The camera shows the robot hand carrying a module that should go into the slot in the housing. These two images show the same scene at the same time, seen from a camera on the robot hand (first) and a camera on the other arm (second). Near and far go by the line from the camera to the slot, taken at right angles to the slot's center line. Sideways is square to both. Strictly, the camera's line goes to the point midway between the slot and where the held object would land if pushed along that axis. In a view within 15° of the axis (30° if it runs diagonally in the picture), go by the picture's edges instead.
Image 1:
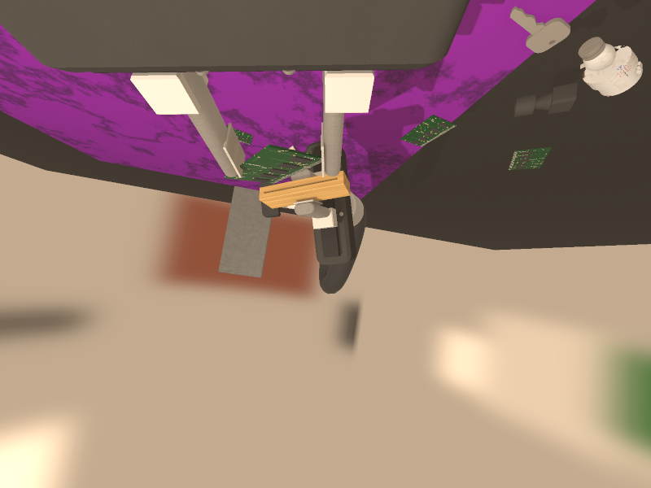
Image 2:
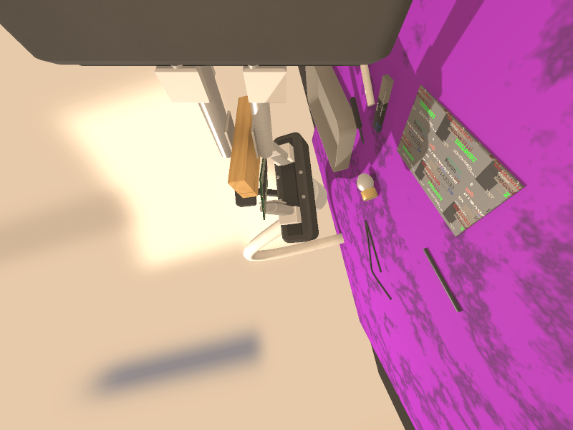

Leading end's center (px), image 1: (296, 172)
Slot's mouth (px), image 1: (298, 185)
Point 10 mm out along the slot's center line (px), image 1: (293, 180)
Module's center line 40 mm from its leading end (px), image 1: (248, 164)
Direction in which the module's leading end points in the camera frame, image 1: [0.74, -0.08, 0.67]
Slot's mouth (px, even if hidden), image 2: (253, 154)
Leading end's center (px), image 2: (262, 161)
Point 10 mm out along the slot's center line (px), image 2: (258, 161)
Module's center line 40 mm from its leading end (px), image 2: (265, 196)
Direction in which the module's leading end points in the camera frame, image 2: [-0.01, -0.79, -0.61]
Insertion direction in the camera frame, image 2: [-0.26, -0.37, -0.89]
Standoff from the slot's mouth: 21 mm
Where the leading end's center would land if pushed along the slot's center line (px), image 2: (253, 146)
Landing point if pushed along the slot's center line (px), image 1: (307, 184)
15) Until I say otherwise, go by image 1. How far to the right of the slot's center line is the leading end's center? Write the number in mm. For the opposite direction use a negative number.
+6
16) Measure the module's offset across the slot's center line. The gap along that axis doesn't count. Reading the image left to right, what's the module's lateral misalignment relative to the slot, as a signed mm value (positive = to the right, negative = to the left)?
+6 mm
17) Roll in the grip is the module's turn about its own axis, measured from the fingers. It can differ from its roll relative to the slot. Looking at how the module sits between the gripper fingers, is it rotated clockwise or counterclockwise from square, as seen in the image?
Counterclockwise
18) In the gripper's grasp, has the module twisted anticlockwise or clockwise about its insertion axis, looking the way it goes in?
Anticlockwise
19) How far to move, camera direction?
5 mm away from the camera.
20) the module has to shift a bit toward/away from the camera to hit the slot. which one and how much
away, 5 mm
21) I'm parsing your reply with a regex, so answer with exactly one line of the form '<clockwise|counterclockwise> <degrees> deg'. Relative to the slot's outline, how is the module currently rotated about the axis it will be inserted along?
clockwise 6 deg
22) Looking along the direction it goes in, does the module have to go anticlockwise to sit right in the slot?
Yes
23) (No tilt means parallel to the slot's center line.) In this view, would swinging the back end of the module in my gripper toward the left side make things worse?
Yes
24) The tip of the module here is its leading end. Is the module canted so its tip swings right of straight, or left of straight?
Right
